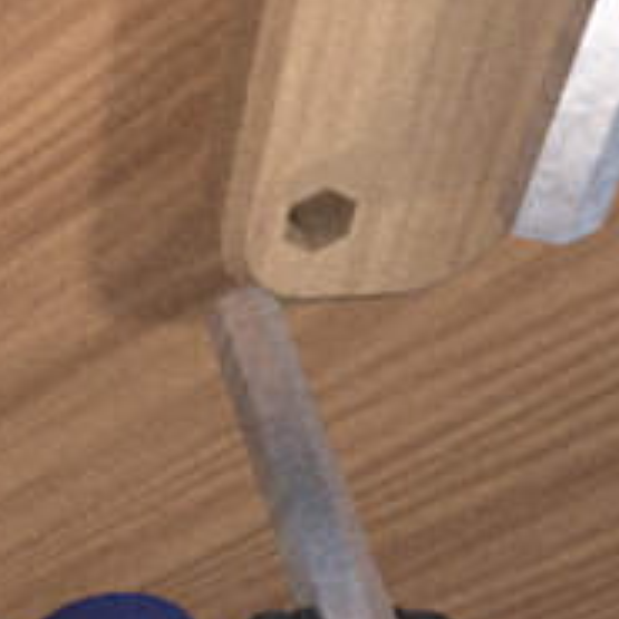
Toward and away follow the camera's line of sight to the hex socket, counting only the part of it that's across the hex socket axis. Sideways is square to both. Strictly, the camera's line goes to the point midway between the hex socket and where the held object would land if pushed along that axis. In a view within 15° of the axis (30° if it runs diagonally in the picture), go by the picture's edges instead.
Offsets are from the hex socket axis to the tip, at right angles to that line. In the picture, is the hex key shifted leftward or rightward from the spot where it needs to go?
It's shifted leftward.
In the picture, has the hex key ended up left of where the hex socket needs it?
Yes
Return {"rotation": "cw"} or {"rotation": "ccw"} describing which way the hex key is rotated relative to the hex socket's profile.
{"rotation": "cw"}
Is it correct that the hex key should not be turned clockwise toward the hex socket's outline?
Yes
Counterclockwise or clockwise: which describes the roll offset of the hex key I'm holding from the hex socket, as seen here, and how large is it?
Clockwise, 6.8°.
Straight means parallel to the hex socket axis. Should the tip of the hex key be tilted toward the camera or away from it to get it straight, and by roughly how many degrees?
Away from the camera, 6.2°
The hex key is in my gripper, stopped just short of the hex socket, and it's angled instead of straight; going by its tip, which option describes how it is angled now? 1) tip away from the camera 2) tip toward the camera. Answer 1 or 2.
2
